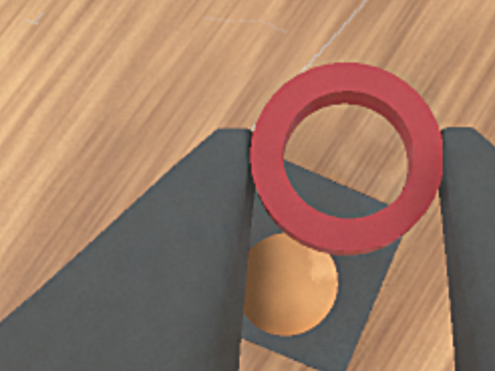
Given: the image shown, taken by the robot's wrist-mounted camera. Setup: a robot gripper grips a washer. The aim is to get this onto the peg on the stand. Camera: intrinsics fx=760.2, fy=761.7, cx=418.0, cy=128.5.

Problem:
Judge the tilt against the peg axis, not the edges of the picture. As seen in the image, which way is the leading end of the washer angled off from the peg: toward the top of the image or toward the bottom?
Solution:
bottom
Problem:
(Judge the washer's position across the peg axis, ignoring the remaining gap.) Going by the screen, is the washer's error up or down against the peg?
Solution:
The error is up on the screen.
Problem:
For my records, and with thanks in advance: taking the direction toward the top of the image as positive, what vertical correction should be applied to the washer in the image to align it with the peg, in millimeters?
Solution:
-19 mm
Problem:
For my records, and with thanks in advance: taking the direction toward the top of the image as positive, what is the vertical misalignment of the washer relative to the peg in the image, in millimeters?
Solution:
+19 mm
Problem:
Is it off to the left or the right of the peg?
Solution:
right
